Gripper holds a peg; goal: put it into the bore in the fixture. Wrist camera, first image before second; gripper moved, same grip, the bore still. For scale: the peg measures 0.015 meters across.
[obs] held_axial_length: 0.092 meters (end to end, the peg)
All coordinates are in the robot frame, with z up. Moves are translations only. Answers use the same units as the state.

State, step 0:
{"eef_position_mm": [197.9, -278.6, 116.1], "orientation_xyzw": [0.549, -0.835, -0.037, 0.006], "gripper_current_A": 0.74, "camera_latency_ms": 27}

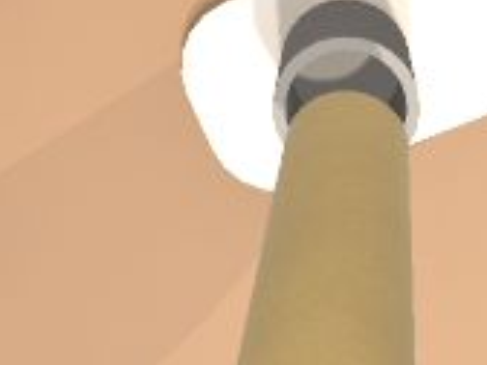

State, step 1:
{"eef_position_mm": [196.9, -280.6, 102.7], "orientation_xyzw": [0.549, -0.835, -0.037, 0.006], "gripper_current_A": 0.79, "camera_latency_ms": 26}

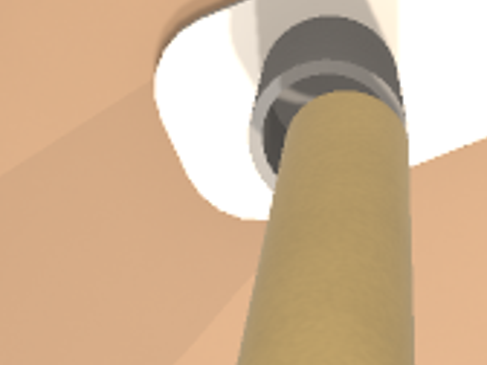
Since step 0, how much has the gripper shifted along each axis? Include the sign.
[-1.0, -2.0, -13.4]

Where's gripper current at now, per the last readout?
0.79 A

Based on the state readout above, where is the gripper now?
[196.9, -280.6, 102.7]
